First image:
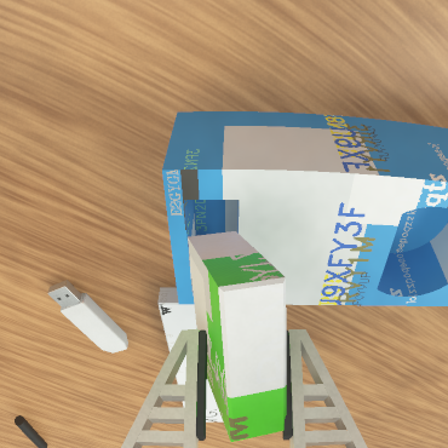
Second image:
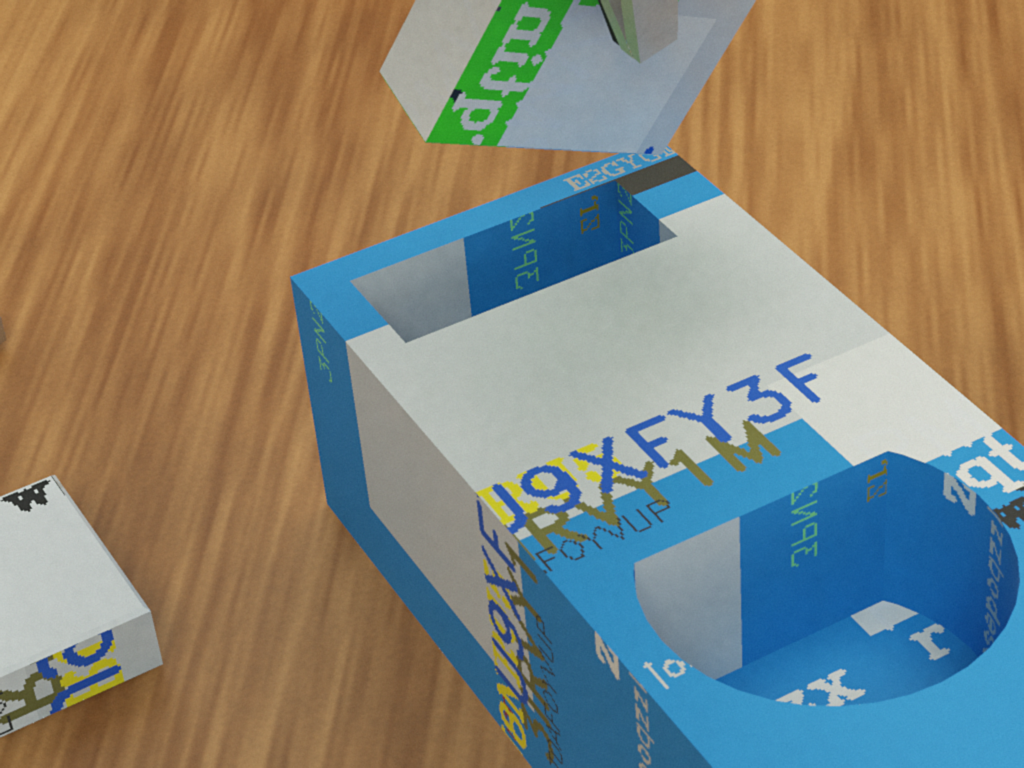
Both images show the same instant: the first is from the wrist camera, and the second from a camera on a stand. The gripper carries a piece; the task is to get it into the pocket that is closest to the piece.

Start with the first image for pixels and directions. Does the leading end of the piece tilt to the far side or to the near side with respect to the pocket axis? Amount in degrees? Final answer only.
27° to the far side
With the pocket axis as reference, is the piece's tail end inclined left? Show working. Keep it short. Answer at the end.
Leading end at [216, 297]
30 mm back along its center line: [245, 348]
If it were straight, that would be at [212, 394]
The difference has a component of 29.3 px right
At about 4.51 px/mm, that's 29.3 / 4.51 = 6.5 mm
Its tail end leans asin(6.5 / 30) = 13° that way, so its leading end points left
So: no
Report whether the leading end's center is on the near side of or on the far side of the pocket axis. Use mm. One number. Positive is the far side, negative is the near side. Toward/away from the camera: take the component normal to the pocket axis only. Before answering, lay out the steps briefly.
The first image: leading end at [216, 297], pocket at [213, 250]
The second image: leading end at [521, 118], pocket at [514, 258]
Let g be the gap along the axis, d the offset away from the first image's camera, and s the offset to the right in the first image
s ≈ 1.5 mm
In the first image it looks 12.6 mm out along the axis: 0.67 g + 0.74 d - 0.01 s = 12.6
In the second image it looks 16.6 mm out along the axis: 0.81 g - 0.22 d - 0.54 s = 16.6
Solving: g = 21.0 mm, d = -1.9 mm
So: -1.9
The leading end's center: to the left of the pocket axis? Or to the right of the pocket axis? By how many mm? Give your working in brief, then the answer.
Leading end at [216, 297], pocket at [213, 250]
Gap along the axis ≈ 20.9 mm
Pushed straight in, it lands at [218, 246]
Its miss has a component of 4.9 px right
Scale that way ≈ 3.27 px/mm
Offset = 4.9 / 3.27 = 1.5 mm
So: 1.5 mm right
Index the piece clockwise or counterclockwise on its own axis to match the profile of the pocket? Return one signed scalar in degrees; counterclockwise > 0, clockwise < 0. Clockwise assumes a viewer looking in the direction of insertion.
0
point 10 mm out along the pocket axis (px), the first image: [212, 273]
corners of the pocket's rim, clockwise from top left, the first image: [183, 199], [239, 199], [237, 293], [192, 292]
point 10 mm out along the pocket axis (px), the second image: [508, 192]
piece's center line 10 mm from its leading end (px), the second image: [558, 53]
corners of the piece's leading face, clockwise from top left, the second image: [384, 80], [609, 96], [651, 154], [425, 142]
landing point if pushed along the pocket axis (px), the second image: [533, 259]
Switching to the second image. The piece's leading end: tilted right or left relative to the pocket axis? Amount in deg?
30° left
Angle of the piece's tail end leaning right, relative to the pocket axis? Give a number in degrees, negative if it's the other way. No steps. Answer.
30
